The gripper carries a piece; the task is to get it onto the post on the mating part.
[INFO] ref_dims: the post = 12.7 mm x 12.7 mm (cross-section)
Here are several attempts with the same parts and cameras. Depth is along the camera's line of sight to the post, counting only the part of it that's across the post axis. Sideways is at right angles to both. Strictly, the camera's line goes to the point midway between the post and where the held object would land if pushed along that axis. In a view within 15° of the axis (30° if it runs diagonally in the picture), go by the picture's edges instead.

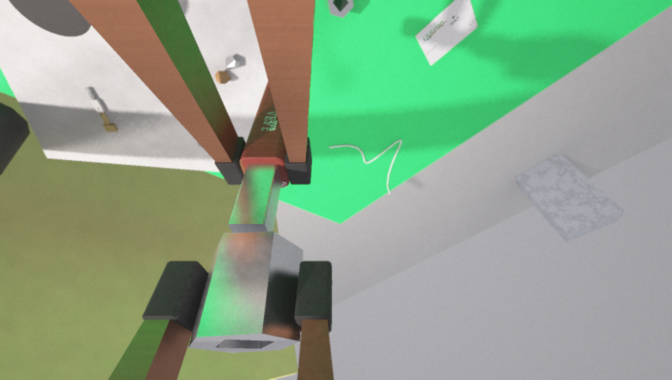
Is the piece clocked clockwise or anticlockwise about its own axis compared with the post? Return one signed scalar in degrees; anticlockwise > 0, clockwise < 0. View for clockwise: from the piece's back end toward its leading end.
-30
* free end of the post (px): [250, 233]
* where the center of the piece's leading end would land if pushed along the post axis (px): [262, 233]

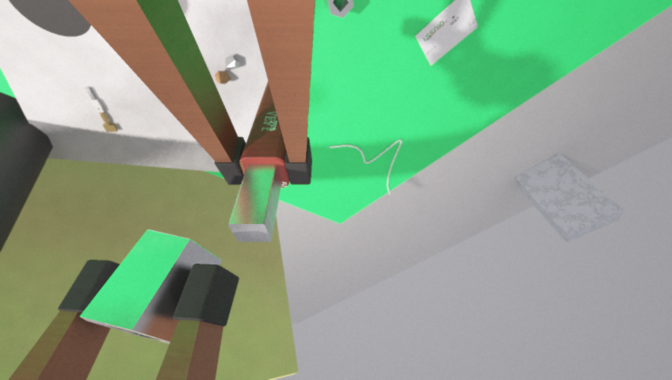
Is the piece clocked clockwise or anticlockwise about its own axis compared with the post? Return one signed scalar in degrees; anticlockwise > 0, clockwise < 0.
+25
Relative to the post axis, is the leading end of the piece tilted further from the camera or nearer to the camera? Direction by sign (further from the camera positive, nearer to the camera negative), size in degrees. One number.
-5
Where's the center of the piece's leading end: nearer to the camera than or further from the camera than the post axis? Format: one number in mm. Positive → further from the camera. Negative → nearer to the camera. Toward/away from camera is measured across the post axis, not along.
+19
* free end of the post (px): [250, 233]
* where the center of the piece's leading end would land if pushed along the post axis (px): [187, 243]

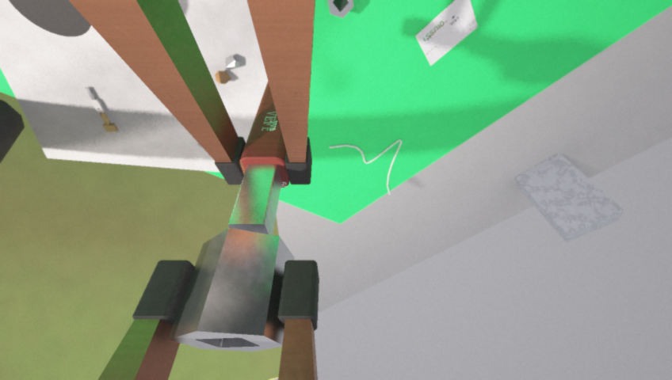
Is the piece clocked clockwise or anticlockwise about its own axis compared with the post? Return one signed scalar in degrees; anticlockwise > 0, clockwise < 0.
+10
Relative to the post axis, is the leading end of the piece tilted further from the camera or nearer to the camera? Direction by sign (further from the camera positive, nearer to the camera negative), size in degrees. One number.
0
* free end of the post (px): [250, 233]
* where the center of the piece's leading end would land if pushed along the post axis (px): [254, 233]

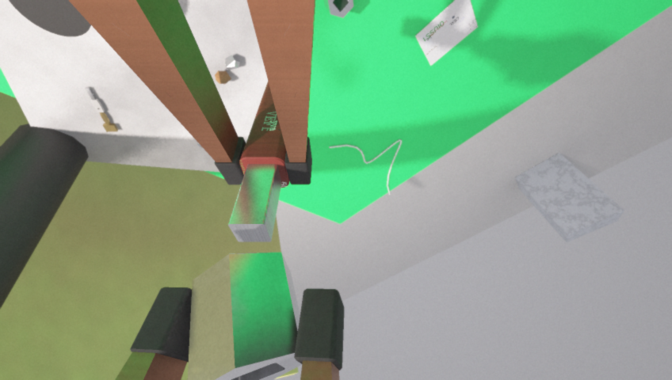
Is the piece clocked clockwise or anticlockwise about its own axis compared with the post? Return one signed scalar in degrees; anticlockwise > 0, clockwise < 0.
+3
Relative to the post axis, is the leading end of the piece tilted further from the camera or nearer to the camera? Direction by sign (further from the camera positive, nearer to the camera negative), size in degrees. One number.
+8
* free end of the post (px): [250, 233]
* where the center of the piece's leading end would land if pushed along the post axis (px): [255, 233]

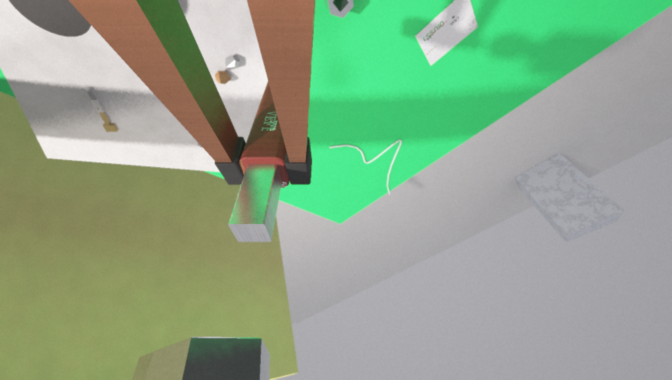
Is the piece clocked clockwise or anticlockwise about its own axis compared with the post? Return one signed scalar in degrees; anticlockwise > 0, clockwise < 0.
-4
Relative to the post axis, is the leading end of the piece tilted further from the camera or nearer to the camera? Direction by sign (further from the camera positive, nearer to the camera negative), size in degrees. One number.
+8
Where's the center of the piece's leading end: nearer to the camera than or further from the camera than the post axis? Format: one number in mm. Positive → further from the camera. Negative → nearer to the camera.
-4
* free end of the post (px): [250, 233]
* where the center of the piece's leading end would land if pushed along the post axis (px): [246, 226]

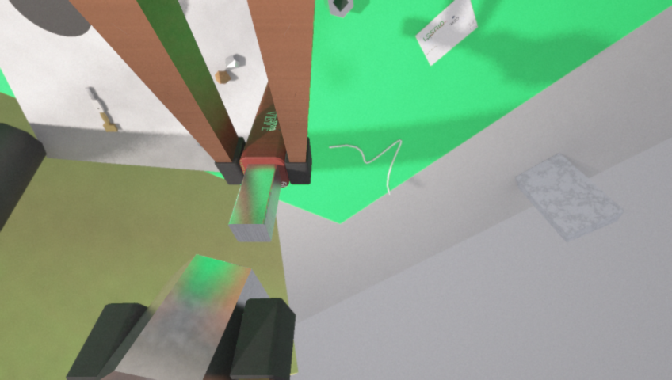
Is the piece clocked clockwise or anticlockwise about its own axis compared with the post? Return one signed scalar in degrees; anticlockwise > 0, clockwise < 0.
+14
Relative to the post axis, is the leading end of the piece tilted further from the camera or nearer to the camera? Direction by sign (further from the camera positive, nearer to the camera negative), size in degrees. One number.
+13
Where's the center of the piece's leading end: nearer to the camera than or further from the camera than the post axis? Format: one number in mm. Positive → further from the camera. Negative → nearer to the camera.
-1
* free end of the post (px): [250, 233]
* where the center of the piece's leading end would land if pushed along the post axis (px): [239, 230]

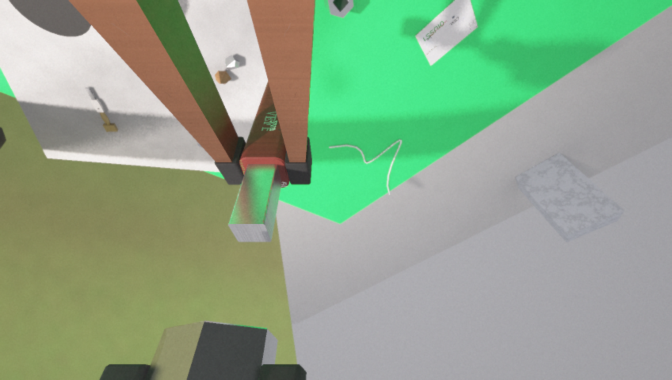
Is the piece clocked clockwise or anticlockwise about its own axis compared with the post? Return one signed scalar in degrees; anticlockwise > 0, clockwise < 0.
0
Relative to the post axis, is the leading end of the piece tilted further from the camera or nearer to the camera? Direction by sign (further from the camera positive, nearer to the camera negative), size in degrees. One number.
0
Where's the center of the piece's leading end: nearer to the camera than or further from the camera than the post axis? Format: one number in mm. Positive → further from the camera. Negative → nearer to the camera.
0
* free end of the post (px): [250, 233]
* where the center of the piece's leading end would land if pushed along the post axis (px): [250, 233]

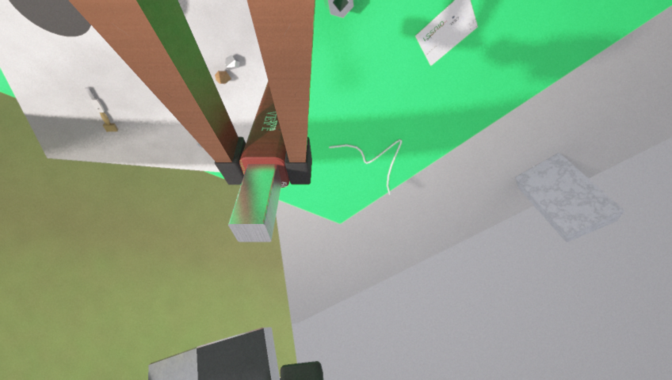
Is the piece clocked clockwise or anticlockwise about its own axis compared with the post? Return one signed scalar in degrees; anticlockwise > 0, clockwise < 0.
-3
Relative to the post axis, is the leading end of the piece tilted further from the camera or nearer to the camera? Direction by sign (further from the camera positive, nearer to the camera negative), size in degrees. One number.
-6
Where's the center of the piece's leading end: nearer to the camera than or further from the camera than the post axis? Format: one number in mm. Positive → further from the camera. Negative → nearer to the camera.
-1
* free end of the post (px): [250, 233]
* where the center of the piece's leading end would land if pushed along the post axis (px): [247, 231]
